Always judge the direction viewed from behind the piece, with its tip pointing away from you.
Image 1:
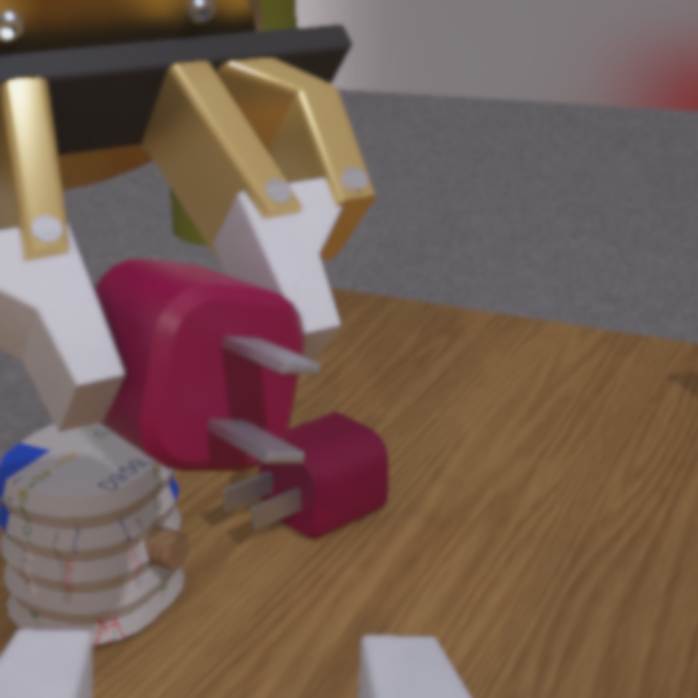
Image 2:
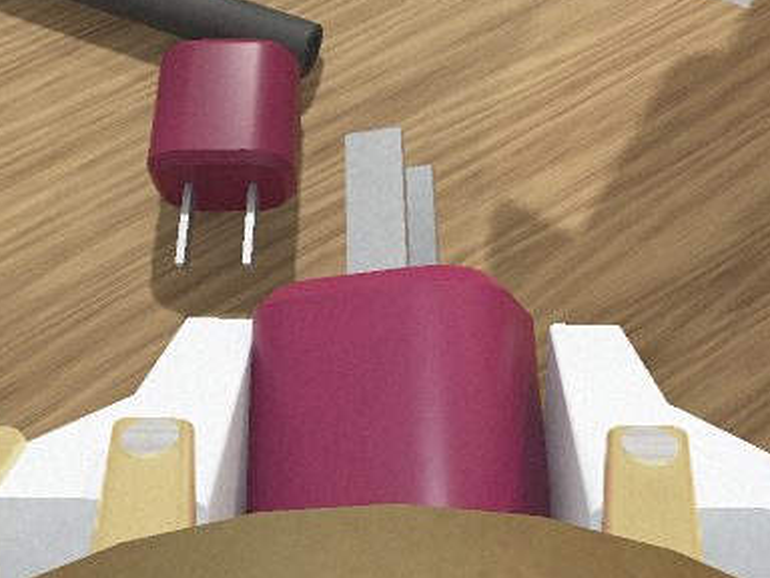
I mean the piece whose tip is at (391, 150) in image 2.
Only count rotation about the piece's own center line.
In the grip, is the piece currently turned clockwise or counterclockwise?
Counterclockwise
